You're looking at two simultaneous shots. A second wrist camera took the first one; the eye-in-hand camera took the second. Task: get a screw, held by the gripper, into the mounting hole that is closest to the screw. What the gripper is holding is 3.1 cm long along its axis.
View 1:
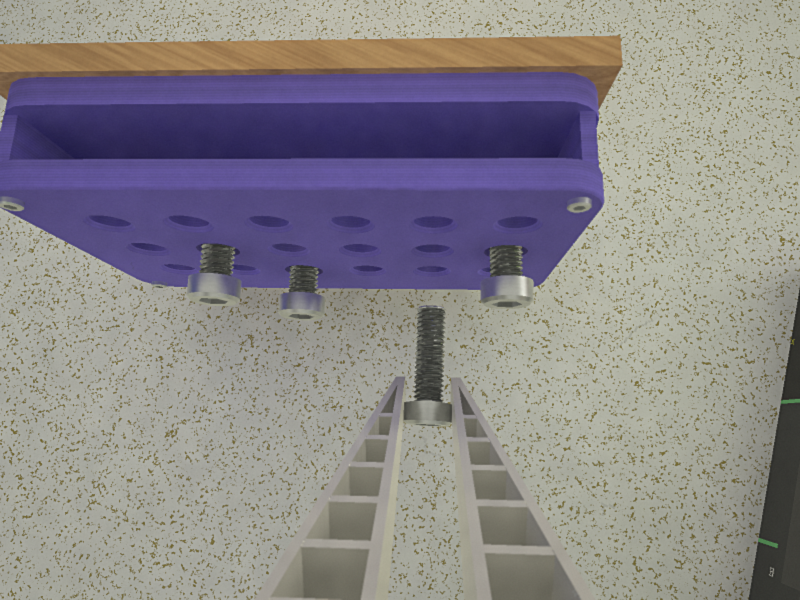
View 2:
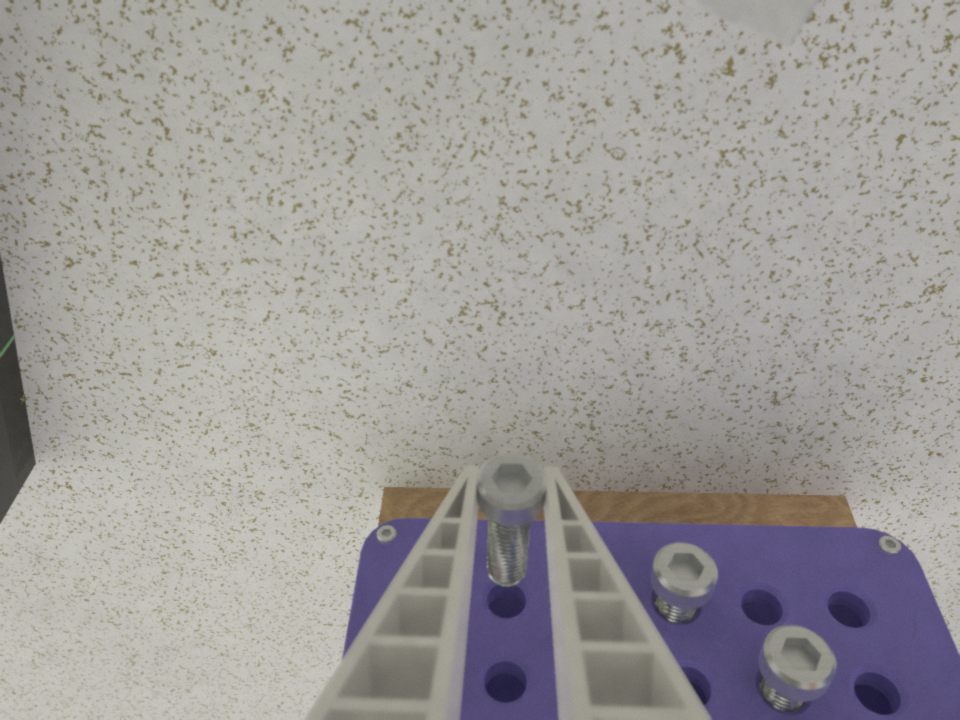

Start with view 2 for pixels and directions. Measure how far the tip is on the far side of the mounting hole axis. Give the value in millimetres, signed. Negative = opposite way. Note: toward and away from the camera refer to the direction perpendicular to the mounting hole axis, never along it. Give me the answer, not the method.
0.0

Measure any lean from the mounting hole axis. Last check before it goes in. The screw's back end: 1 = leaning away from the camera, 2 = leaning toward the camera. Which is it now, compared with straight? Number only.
2

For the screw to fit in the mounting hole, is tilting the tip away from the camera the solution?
No

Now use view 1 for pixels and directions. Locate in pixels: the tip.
(431, 308)

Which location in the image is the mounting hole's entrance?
(431, 271)

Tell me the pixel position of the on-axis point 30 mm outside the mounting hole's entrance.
(430, 382)

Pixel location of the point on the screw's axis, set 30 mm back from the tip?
(427, 422)

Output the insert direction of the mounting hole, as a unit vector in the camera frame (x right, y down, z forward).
[0.02, -0.97, 0.23]

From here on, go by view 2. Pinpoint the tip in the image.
(506, 569)

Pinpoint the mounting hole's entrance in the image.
(506, 597)

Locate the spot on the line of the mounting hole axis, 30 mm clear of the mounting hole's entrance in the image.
(507, 509)

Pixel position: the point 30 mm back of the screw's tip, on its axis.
(511, 479)

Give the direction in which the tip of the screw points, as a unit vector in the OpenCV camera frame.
[0.00, 0.71, 0.70]

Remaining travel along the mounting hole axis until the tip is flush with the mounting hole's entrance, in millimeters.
10.4 mm

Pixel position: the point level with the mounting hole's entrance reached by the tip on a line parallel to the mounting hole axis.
(506, 597)

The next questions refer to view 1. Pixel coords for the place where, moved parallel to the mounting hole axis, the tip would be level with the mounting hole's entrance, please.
(431, 271)
